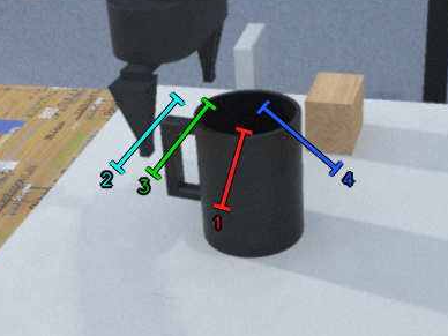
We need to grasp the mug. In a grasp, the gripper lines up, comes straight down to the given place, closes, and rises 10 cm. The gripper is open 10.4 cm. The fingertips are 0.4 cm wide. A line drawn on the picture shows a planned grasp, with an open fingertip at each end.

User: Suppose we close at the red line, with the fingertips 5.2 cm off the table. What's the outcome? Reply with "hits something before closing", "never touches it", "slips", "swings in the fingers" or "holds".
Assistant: holds
